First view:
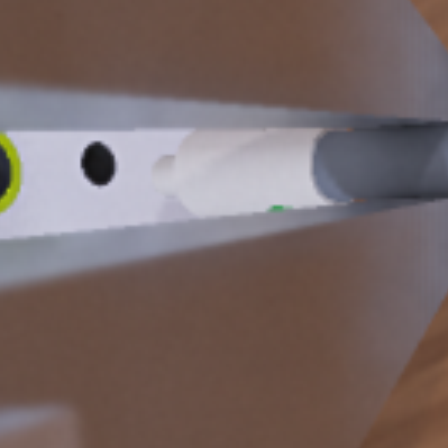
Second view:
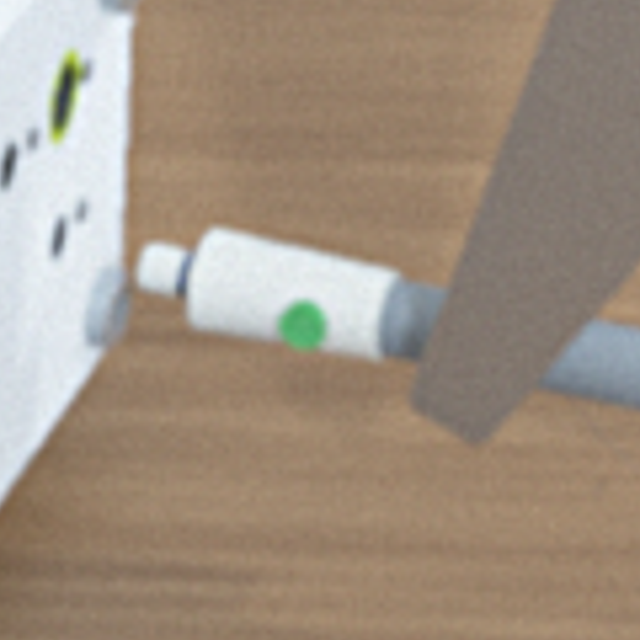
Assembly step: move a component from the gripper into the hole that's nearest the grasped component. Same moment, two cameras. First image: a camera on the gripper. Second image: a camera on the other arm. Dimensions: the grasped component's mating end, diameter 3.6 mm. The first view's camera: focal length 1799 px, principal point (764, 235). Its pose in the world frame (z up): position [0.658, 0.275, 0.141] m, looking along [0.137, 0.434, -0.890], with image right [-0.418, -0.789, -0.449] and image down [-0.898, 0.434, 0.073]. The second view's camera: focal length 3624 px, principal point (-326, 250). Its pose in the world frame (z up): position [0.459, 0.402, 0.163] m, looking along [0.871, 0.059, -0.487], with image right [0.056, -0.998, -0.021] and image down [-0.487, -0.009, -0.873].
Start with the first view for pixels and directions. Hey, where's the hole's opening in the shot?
(98, 164)
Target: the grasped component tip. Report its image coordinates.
(166, 176)
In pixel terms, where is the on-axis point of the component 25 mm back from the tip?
(390, 162)
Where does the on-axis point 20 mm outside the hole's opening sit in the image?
(268, 142)
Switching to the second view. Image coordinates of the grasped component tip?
(146, 266)
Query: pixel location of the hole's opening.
(59, 237)
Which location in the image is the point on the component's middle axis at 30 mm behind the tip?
(525, 346)
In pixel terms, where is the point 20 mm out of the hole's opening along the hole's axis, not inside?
(304, 285)
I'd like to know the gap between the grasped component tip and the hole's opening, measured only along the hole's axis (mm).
7.9 mm
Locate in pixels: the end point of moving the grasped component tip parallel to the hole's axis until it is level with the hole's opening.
(51, 247)
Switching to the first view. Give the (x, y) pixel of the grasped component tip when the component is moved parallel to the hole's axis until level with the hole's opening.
(101, 183)
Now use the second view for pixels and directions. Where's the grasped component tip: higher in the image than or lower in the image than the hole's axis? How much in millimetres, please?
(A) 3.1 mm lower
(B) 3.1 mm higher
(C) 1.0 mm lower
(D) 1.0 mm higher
C
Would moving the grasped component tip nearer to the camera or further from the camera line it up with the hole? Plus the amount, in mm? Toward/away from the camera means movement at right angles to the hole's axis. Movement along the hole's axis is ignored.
Further, 1.5 mm
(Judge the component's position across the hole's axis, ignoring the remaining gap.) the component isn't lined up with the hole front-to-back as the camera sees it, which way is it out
forward, toward the camera
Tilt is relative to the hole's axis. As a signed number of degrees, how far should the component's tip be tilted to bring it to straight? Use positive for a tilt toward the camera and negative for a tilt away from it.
+3°
